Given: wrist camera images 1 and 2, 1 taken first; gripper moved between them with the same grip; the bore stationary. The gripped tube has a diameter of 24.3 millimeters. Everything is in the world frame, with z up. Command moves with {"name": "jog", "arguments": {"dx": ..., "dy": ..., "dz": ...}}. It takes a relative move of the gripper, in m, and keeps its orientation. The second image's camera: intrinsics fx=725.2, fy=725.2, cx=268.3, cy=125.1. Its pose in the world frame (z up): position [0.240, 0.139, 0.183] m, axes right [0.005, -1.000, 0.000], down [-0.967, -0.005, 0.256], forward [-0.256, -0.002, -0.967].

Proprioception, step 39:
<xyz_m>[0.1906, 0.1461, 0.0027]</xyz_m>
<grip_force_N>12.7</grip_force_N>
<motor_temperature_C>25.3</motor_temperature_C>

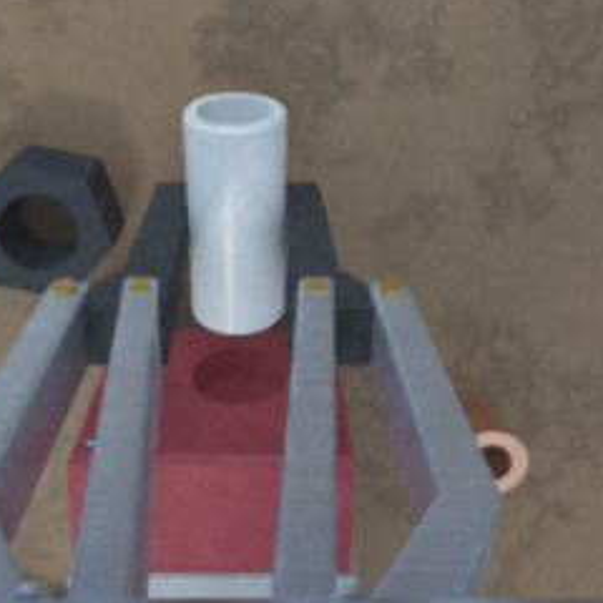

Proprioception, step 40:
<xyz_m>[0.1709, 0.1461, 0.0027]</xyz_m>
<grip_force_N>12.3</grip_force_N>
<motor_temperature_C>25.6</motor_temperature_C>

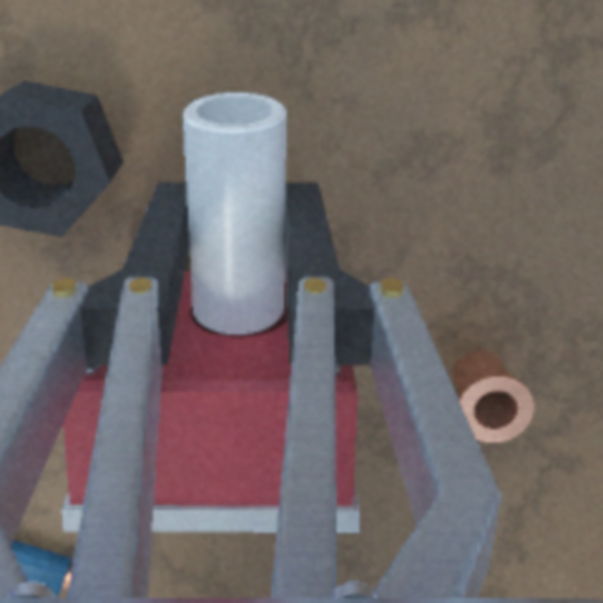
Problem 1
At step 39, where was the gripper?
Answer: [0.1906, 0.1461, 0.0027]
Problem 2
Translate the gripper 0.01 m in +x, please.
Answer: {"name": "jog", "arguments": {"dx": 0.0100, "dy": 0.0000, "dz": 0.0000}}
